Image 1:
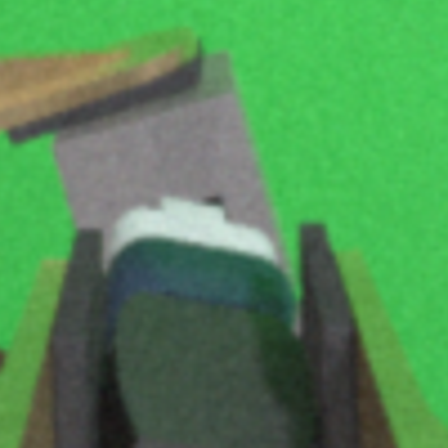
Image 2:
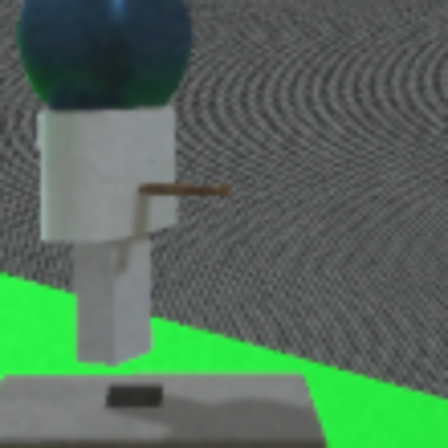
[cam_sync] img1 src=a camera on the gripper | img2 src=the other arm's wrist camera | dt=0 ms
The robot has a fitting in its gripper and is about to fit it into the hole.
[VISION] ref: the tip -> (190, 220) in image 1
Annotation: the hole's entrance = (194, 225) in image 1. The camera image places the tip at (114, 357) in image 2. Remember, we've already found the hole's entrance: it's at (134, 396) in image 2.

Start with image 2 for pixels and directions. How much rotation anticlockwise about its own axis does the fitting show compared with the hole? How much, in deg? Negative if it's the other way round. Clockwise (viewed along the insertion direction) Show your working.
Across its tip, its midline runs from (95, 355) to (134, 359)
Matched to the hole, that would run from (92, 357) to (137, 357)
So it's rolled about 27° clockwise
Answer: -27

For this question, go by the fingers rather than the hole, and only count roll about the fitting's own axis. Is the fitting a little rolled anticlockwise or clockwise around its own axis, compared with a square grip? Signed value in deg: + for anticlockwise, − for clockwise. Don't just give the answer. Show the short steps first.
Across its tip, its midline runs from (95, 355) to (134, 359)
Square in the fingers, that would run from (93, 356) to (136, 358)
So it's rolled about 13° clockwise
Answer: -13

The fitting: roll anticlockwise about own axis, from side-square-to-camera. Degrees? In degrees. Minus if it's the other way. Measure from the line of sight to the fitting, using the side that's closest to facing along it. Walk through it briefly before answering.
Across its tip, its midline runs from (95, 355) to (134, 359)
Square to the camera, that would run from (92, 358) to (137, 357)
So it's rolled about 31° clockwise
Answer: -31

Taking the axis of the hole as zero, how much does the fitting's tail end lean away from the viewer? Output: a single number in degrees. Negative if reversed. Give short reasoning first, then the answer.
If it were straight, the fitting would be seen about 77° from end-on
It's seen about 78° from end-on
Its tail end leans 78 - 77 = 1° away from the viewer, so its tip points toward the viewer
Answer: 1

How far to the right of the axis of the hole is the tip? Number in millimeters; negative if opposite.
-1.7

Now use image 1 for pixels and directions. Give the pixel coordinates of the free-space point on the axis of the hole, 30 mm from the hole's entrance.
(196, 330)

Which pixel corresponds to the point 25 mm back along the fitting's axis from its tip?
(196, 300)

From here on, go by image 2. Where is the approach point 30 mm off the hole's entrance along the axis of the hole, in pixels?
(130, 51)

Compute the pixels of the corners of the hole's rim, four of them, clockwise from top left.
(109, 385), (162, 385), (161, 407), (104, 407)

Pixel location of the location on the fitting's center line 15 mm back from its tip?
(110, 184)

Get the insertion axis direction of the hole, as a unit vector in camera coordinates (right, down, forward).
[0.01, 1.00, -0.04]

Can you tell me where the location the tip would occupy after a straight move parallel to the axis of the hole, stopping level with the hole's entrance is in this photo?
(115, 396)

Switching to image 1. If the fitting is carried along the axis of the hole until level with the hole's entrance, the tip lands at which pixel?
(190, 210)

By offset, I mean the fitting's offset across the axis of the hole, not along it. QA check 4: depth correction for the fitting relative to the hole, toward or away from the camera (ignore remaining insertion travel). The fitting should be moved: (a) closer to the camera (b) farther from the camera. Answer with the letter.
b

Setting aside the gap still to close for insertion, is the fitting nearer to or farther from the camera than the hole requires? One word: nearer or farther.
nearer
